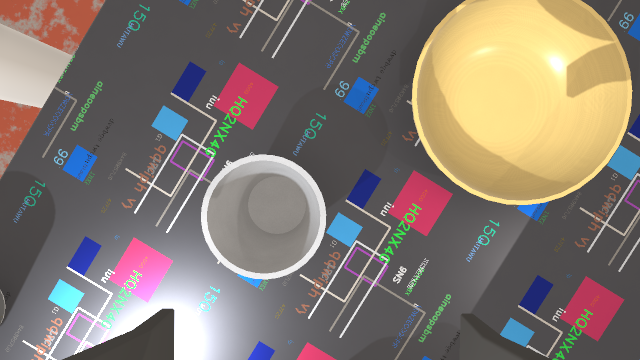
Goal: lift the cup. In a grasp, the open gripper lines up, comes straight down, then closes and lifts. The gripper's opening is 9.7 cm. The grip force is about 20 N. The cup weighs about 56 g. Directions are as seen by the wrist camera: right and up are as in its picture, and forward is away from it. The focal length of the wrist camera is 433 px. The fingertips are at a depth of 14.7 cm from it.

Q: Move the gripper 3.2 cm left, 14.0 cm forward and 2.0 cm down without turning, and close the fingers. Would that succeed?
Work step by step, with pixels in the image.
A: Open fingertips: [197, 290] and [343, 293]
Their height above the table: 5.1 cm
Way in: clear.
Between the pads: nothing. They close 0.7 cm to the side of it.
Answer: No

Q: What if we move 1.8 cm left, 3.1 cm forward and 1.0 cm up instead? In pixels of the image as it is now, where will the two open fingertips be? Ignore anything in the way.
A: [155, 285] and [391, 289]

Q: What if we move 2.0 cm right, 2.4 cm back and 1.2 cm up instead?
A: [215, 325] and [555, 331]
